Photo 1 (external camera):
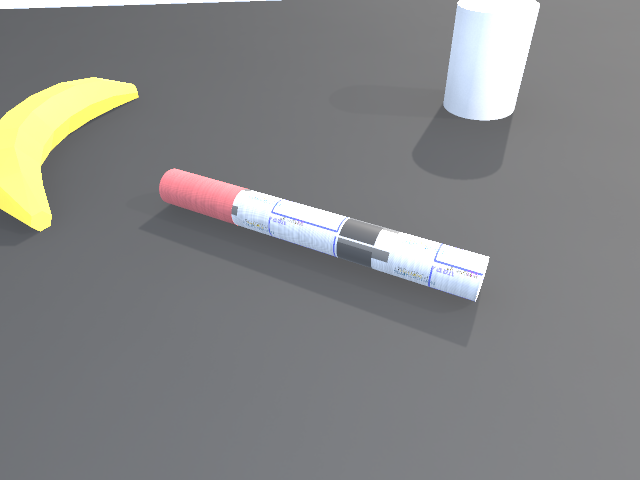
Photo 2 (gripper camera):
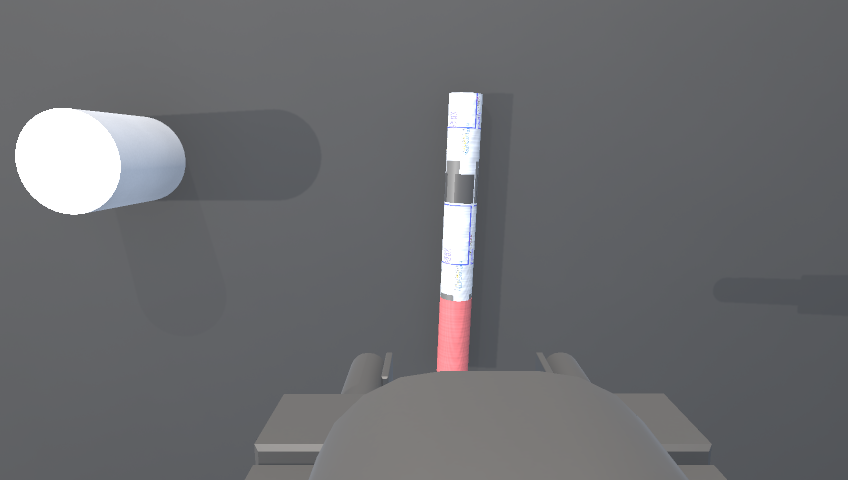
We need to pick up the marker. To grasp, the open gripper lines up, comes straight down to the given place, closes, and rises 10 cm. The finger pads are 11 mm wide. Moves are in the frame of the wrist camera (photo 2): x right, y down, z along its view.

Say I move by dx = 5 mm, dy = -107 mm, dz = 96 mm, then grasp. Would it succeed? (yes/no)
yes

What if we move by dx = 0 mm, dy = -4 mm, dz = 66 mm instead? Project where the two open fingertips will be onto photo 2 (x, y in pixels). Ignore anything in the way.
(402, 323) and (502, 323)

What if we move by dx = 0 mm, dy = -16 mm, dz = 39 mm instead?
(399, 301) and (513, 300)
